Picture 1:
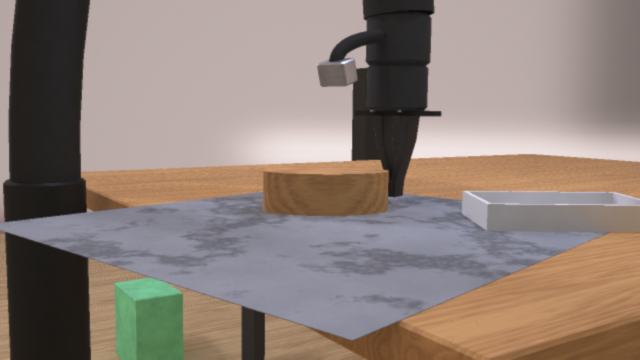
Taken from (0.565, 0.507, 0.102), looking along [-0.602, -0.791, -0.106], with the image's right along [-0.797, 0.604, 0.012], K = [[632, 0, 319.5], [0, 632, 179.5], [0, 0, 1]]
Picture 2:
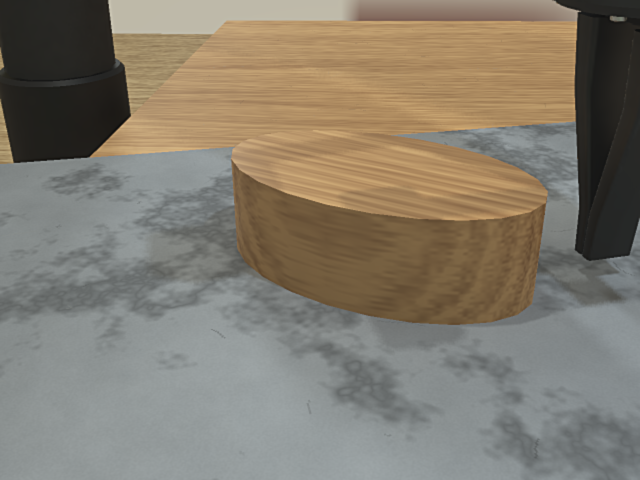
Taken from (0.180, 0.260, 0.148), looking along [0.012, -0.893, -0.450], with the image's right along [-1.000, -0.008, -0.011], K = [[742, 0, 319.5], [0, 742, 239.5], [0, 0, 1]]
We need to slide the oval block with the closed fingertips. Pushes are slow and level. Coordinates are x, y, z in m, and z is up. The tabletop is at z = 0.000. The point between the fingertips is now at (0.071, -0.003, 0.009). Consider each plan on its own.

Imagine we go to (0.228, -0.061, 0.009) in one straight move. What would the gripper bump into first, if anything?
The oval block

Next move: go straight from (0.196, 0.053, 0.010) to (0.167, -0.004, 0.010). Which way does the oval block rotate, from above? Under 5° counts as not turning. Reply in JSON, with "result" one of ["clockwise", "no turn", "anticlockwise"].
{"result": "no turn"}

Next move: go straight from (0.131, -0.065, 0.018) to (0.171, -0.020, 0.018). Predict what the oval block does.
It slides, and turns counterclockwise by about 25° (seen from above).

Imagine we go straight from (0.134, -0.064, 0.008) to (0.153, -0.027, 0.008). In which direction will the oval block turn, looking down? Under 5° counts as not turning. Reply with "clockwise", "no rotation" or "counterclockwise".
no rotation

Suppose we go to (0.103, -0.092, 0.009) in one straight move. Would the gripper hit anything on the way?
No.
